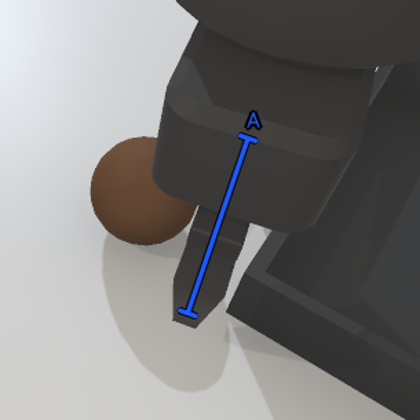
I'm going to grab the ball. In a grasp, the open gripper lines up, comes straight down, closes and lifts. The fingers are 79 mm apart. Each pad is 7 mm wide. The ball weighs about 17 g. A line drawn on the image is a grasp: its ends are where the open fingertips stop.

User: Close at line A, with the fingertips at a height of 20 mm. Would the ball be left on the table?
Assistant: Yes
